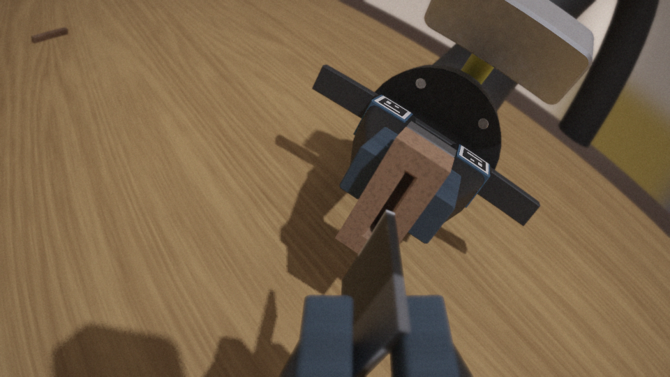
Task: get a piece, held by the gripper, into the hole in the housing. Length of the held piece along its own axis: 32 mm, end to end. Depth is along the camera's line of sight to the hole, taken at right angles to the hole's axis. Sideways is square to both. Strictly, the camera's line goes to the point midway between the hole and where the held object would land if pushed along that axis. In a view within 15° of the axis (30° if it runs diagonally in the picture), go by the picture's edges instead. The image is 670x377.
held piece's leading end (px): (366, 248)
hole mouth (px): (388, 208)
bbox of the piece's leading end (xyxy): [341, 209, 394, 282]
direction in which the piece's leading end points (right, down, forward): [0.04, -0.54, 0.84]
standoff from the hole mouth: 25.4 mm
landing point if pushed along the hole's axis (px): (392, 205)
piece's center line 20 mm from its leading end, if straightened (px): (334, 299)

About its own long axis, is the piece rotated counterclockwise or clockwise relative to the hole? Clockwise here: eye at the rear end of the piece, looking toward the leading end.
counterclockwise

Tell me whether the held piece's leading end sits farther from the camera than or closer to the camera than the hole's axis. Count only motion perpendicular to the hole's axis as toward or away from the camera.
closer

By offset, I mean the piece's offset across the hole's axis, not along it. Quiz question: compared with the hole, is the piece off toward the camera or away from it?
Toward it

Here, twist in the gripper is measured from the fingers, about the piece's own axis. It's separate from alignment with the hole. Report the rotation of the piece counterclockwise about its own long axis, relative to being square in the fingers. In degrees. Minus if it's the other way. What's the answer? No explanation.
-23.9

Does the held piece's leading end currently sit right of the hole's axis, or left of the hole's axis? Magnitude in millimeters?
0.7 mm right

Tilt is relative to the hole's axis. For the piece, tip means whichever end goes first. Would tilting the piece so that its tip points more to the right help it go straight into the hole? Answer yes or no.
yes
